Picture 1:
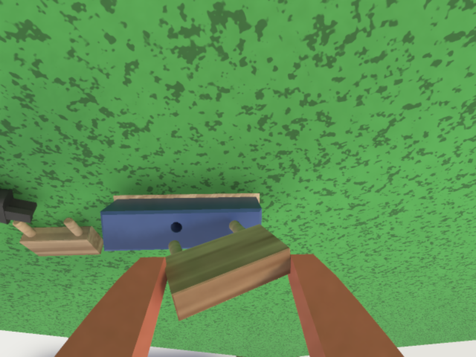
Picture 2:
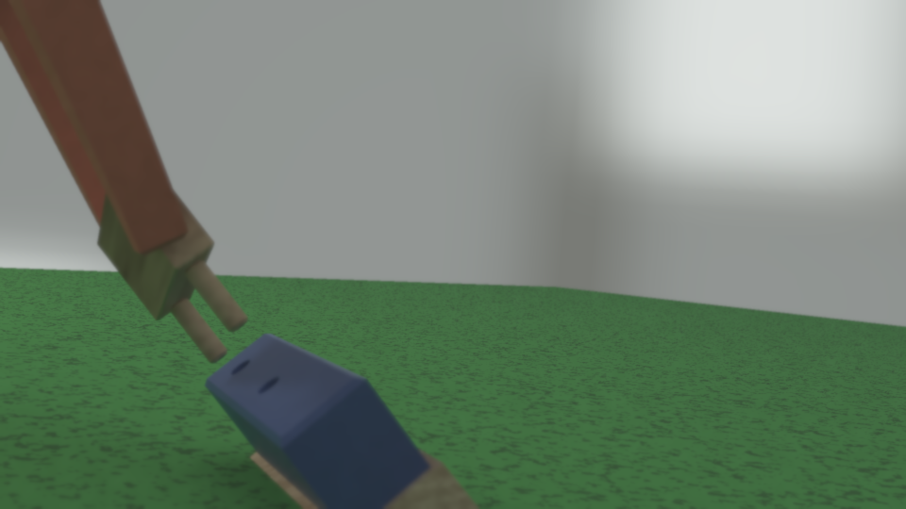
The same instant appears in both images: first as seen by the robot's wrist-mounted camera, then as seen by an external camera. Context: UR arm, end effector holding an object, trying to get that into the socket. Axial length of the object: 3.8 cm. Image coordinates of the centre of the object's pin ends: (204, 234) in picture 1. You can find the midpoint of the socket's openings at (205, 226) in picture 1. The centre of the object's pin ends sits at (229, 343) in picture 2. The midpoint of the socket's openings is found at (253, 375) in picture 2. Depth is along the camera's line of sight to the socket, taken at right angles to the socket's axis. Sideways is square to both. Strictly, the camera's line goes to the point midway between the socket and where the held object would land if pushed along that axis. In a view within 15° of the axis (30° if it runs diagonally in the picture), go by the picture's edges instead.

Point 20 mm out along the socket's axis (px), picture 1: (203, 245)
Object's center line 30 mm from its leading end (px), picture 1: (228, 269)
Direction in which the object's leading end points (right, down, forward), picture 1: [-0.38, -0.20, 0.90]
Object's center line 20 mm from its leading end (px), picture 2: (171, 268)
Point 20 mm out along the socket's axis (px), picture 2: (196, 301)
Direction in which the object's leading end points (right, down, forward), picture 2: [0.62, 0.78, -0.05]
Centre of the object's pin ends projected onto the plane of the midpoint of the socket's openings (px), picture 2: (254, 375)
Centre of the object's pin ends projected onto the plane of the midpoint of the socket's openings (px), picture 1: (205, 226)
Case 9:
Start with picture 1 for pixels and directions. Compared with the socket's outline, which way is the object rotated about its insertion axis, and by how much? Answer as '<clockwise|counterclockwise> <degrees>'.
counterclockwise 11
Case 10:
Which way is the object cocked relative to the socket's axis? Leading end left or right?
Left
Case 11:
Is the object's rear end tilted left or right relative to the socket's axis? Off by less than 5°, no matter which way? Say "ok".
Right
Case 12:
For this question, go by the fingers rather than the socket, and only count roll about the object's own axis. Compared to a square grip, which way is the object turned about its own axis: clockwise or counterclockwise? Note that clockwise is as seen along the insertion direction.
Counterclockwise
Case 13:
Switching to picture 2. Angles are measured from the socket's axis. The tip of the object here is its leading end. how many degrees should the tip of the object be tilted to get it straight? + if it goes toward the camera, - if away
-19°
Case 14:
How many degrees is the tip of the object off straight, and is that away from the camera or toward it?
19°, toward the camera
